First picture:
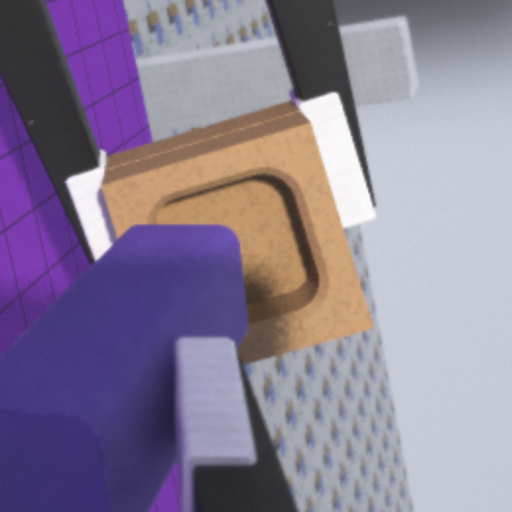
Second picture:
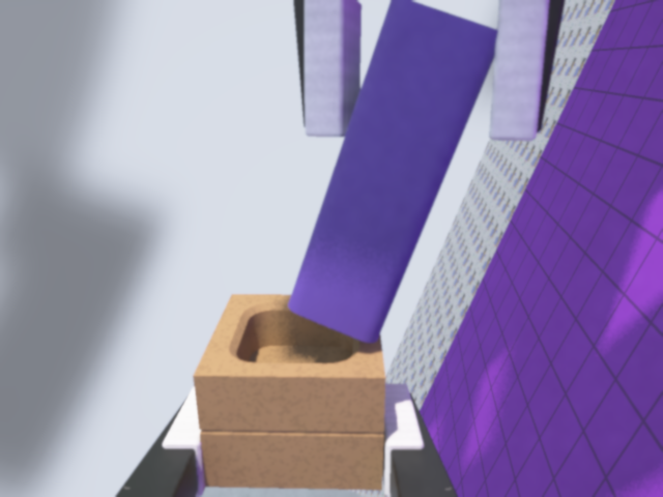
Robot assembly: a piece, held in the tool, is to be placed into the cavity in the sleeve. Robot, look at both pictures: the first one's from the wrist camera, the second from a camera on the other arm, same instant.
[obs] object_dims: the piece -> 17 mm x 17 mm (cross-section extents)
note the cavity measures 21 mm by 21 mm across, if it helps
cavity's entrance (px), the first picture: (237, 256)
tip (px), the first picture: (185, 282)
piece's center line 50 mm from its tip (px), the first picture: (35, 480)
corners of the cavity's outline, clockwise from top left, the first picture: (145, 209), (286, 167), (328, 304), (189, 344)
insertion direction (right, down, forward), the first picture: [0.06, -0.10, 0.99]
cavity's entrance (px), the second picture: (297, 329)
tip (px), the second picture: (339, 308)
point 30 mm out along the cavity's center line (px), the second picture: (292, 173)
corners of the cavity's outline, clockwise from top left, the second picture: (251, 304), (352, 305), (353, 360), (230, 358)
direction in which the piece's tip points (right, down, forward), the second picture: [-0.31, 0.89, 0.34]
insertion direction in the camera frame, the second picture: [0.01, 0.94, 0.35]
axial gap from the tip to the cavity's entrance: 4 mm
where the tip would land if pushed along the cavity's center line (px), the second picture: (339, 329)
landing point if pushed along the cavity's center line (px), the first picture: (184, 272)
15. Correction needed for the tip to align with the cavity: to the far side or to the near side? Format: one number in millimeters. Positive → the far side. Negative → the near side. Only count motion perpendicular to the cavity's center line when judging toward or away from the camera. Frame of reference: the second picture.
0
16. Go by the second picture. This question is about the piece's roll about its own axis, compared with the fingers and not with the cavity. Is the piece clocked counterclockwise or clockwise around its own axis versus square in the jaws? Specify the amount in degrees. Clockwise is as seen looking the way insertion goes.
counterclockwise, 6.5°
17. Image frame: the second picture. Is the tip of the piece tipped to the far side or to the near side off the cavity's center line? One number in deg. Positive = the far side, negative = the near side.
1.2
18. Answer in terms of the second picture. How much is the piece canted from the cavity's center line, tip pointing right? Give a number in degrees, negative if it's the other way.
-18.7
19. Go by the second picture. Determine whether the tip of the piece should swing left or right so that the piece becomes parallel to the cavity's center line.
right
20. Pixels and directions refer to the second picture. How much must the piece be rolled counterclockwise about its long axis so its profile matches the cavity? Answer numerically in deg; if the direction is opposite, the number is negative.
11.5
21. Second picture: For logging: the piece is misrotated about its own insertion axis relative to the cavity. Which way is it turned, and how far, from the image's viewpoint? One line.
clockwise 11.5 degrees
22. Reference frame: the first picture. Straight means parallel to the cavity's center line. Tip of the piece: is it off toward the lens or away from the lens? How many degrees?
Toward the lens, 2.8°
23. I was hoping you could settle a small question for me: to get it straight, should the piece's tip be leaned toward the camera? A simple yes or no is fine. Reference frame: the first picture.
No
